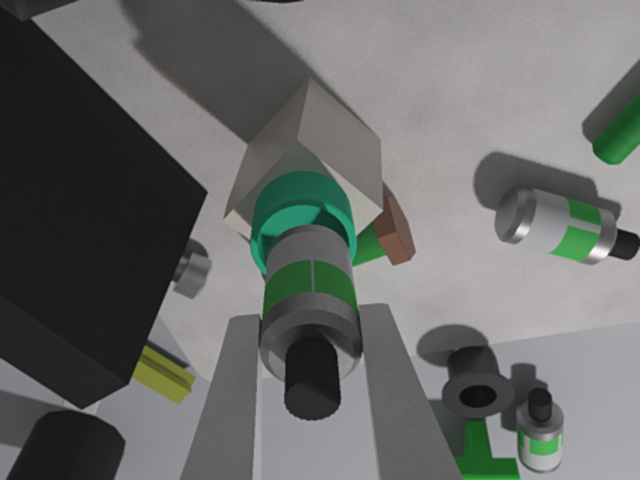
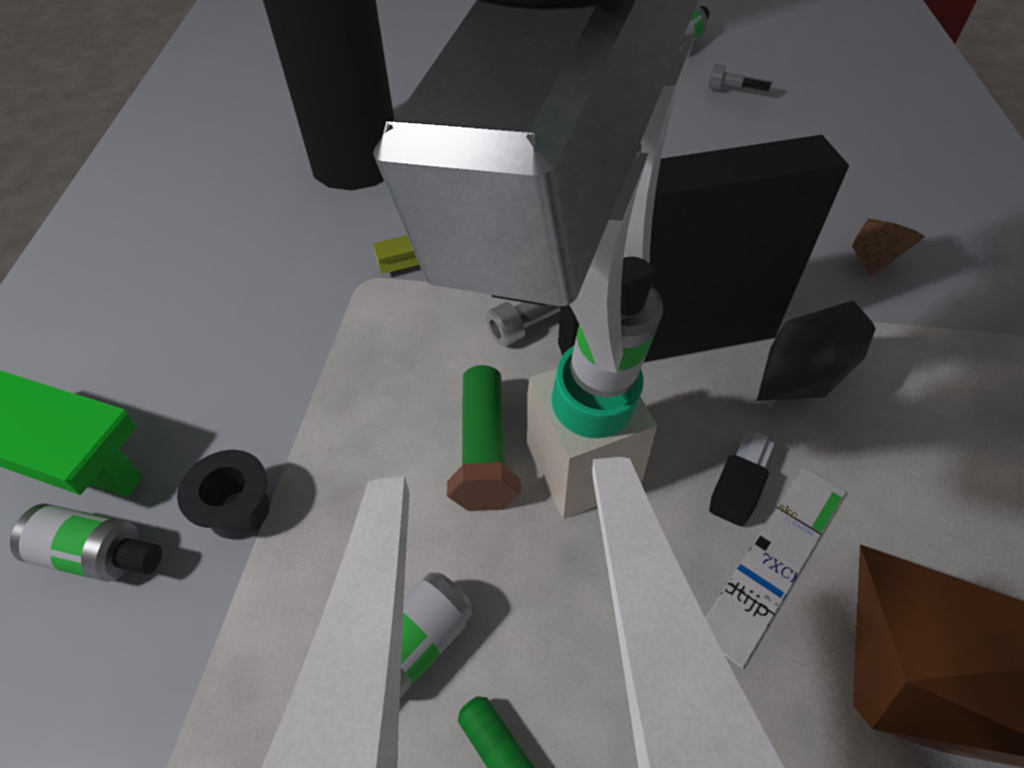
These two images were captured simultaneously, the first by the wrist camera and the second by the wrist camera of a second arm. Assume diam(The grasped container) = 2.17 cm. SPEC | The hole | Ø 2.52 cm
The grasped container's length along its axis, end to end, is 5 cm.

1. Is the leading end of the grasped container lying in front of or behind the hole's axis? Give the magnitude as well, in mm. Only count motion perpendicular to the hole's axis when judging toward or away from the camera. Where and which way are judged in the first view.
In front, 0.6 mm
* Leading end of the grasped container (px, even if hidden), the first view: [308, 256]
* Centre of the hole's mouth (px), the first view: [303, 246]
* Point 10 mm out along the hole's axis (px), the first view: [303, 266]
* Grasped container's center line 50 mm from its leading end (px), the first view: [312, 399]
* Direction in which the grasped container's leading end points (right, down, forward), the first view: [-0.03, -0.52, 0.86]
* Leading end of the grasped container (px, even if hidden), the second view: [603, 370]
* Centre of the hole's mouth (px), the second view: [600, 376]
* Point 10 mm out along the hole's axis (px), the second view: [605, 360]
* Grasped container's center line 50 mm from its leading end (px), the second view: [633, 273]
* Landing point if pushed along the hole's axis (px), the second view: [600, 380]
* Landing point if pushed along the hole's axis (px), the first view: [308, 244]
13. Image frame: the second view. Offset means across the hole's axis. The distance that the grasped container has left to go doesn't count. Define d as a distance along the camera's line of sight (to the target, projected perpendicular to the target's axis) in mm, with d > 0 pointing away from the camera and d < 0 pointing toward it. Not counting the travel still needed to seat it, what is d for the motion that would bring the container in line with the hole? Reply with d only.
1.4
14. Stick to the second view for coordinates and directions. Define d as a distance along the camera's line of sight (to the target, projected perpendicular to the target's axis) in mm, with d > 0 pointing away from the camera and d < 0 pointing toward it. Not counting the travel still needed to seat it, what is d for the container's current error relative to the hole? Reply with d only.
-1.4
